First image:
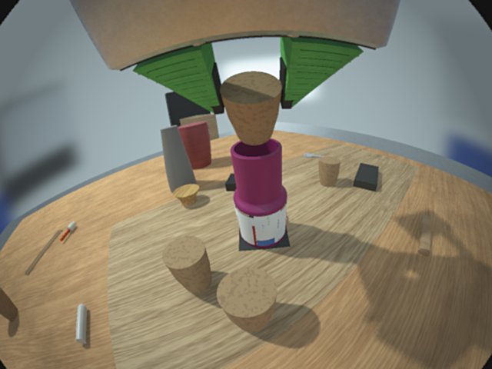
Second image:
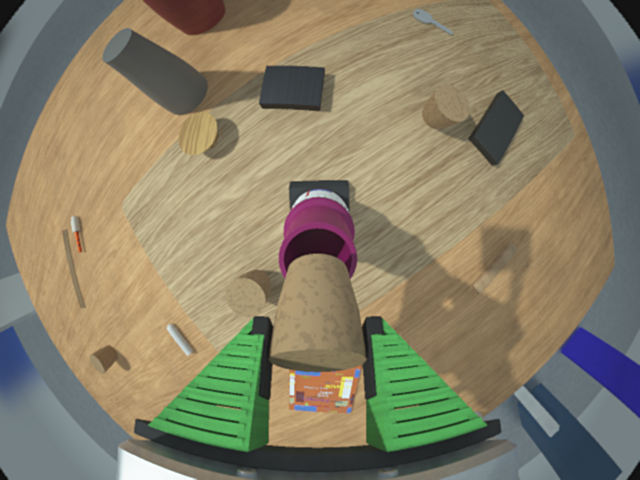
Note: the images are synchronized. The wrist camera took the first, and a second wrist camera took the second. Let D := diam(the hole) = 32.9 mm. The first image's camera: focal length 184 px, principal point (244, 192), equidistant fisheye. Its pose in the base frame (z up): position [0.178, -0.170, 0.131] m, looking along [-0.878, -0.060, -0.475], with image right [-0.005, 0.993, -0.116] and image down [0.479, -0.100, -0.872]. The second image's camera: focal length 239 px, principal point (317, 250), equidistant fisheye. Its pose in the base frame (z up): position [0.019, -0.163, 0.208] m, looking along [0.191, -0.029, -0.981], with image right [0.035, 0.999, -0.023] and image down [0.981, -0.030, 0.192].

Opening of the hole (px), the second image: (317, 261)
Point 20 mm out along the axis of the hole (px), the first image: (253, 120)
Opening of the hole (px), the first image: (255, 146)
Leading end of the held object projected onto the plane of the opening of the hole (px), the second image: (318, 261)
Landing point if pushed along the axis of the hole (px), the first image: (256, 146)
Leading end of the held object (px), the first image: (254, 131)
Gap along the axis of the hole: 12 mm
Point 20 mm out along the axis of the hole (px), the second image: (316, 281)
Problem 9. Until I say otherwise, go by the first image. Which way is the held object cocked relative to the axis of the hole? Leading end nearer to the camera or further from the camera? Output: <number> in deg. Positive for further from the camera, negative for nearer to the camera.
28.2
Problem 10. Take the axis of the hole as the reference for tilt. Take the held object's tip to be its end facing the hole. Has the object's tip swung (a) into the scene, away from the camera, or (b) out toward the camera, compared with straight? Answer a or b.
a
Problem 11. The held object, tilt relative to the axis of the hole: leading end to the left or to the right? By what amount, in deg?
Left, 0.7°
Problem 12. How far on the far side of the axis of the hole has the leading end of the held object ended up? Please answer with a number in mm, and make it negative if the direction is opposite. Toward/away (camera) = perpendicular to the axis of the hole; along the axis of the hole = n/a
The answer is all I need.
0
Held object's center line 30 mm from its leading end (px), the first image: (251, 97)
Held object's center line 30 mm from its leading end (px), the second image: (317, 339)
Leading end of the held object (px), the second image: (317, 272)
